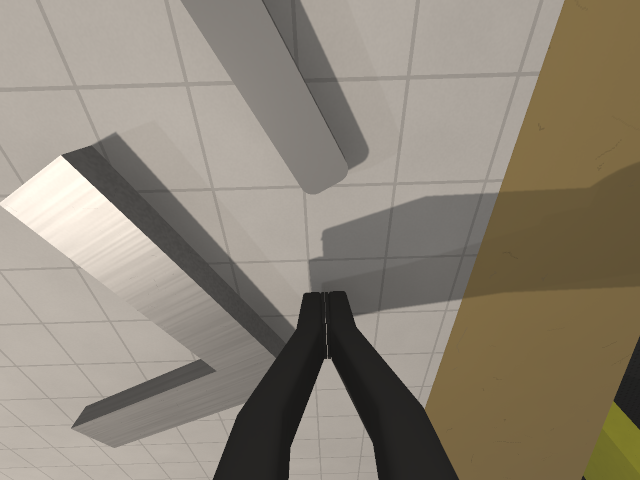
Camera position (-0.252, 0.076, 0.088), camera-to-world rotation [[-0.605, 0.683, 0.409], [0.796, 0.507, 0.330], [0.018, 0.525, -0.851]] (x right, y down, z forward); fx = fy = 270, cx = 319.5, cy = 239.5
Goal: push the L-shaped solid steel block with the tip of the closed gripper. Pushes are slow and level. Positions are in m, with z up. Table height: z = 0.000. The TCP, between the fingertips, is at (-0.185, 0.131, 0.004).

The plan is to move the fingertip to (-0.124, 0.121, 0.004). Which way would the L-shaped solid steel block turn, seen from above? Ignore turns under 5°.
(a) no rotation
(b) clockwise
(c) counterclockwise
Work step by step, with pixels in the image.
The push goes from (325, 310) to (236, 369).
In the image, it goes mostly left.
The center of mass is at (177, 356).
The push's line passes below the center of mass.
Pushing left, below the center of mass, turns it clockwise.
Answer: b

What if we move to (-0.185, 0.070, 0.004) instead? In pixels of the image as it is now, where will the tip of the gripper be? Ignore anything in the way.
(189, 237)

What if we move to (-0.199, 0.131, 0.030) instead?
(355, 342)

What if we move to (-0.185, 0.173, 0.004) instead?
(393, 346)

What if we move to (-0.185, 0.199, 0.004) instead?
(428, 365)
